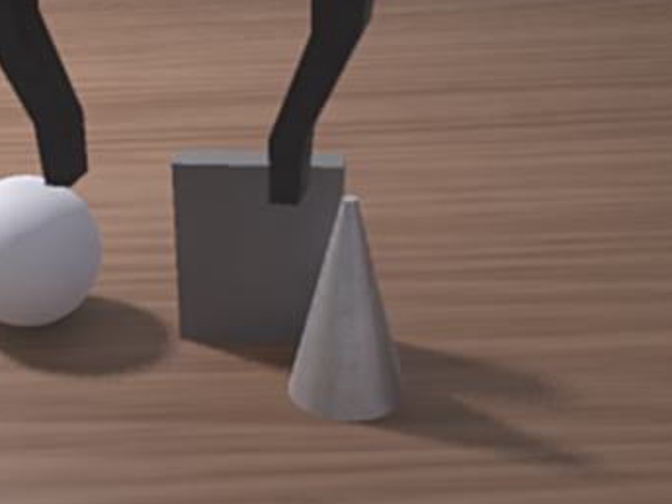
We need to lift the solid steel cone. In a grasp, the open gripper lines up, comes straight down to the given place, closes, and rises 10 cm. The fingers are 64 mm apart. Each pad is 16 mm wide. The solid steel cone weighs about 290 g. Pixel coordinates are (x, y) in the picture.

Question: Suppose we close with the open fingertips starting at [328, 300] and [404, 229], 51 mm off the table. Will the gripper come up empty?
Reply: No.
